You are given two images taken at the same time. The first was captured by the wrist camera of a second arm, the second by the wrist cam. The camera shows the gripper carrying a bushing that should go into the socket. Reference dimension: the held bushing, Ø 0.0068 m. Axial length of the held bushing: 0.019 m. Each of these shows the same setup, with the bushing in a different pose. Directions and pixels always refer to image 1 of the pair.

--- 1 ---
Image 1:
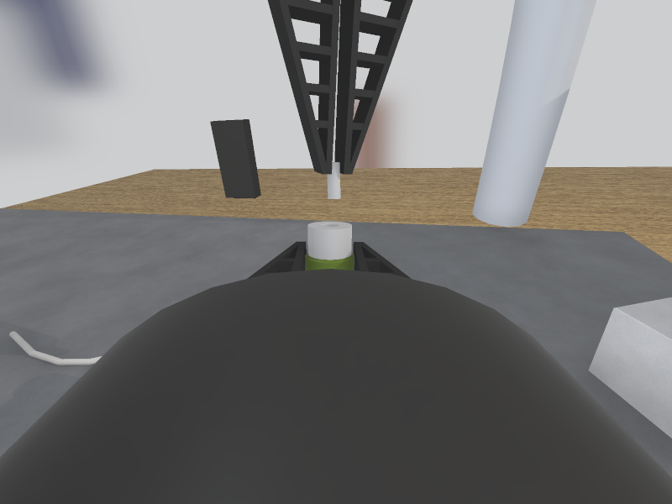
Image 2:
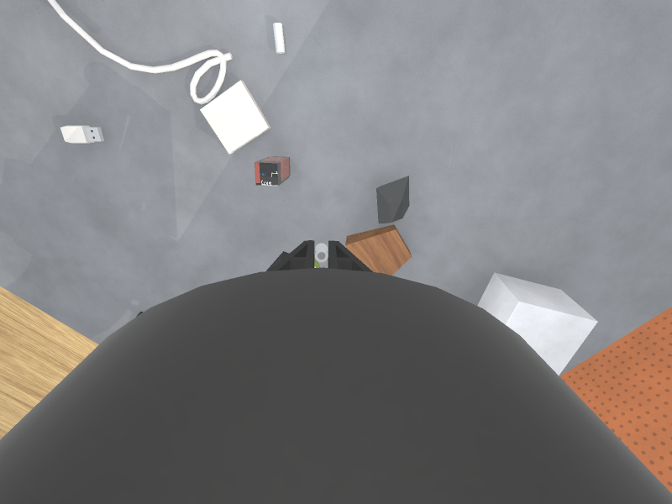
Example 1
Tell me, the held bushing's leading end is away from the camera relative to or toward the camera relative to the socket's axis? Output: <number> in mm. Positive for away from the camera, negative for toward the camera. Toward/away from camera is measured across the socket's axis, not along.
26
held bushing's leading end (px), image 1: (334, 199)
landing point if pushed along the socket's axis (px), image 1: (334, 216)

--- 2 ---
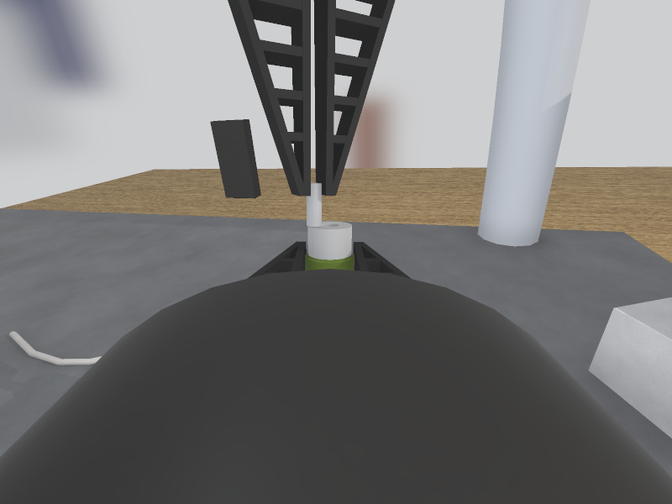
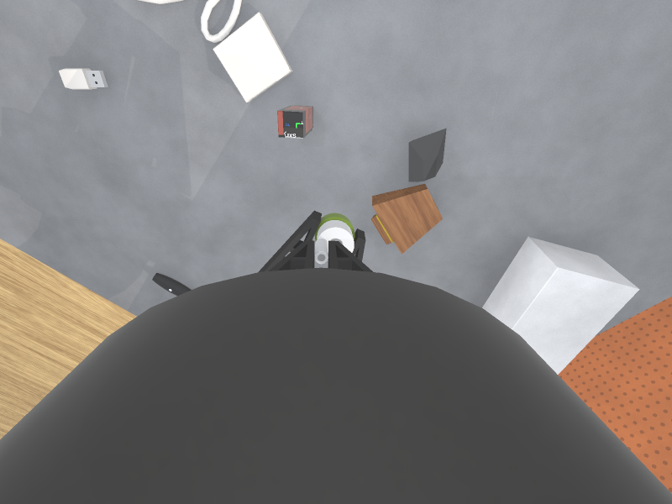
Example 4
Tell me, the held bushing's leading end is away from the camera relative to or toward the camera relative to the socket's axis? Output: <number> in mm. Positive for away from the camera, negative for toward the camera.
-2
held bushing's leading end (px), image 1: (314, 225)
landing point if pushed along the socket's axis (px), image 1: (314, 225)

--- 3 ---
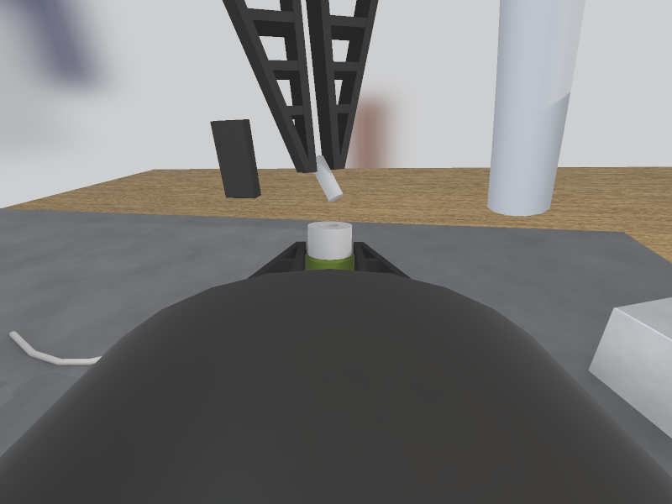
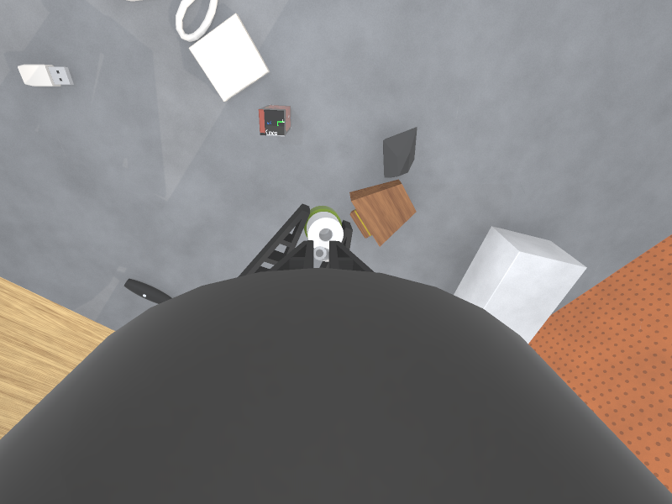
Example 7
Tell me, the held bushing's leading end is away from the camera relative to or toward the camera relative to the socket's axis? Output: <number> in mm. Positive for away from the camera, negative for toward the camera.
-7
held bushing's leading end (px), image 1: (336, 198)
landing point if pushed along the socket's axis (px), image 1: (335, 227)

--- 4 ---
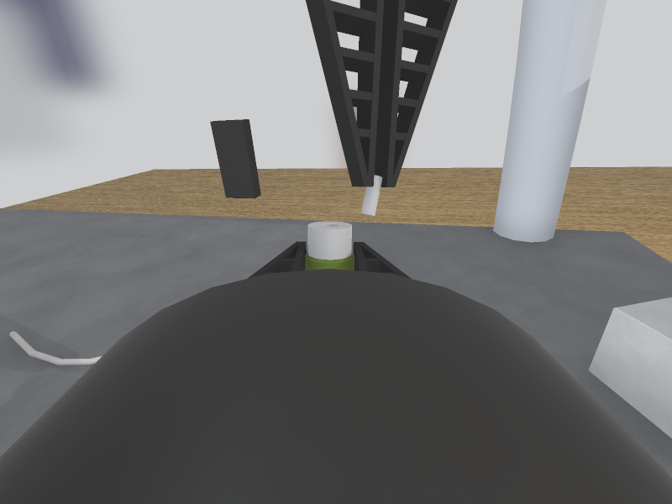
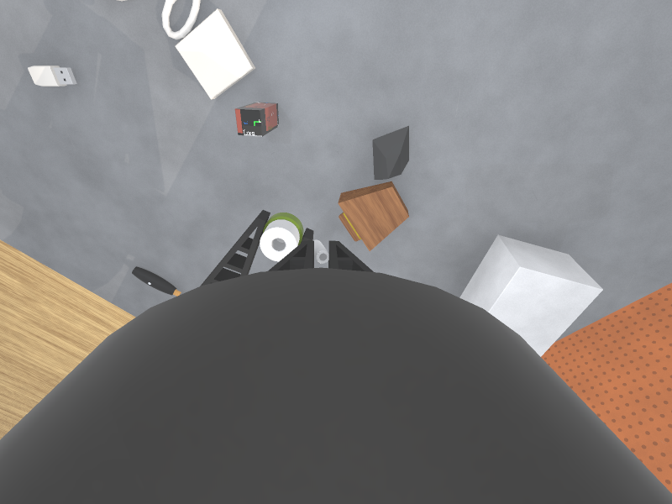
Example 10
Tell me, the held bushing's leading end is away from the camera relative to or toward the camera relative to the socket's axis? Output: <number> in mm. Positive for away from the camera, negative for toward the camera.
10
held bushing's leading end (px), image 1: (367, 214)
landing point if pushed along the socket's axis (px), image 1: (367, 221)

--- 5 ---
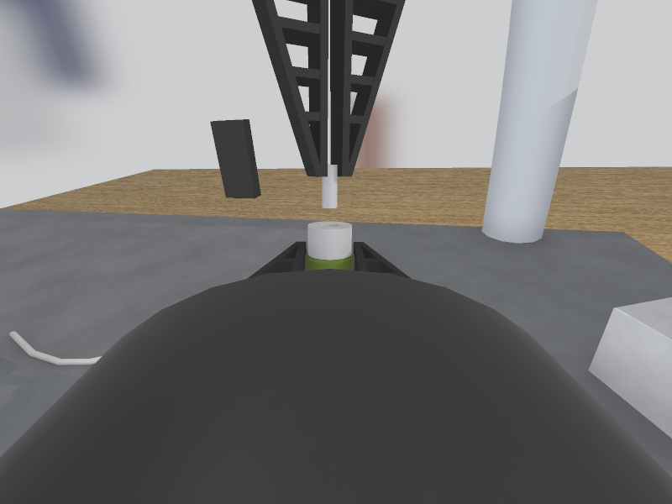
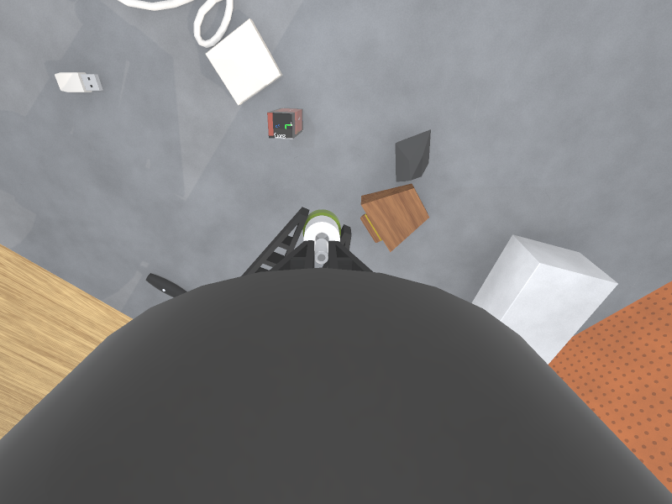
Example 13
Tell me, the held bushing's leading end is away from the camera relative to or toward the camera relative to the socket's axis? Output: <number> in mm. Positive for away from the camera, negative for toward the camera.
0
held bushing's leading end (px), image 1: (329, 207)
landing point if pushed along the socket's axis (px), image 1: (329, 225)
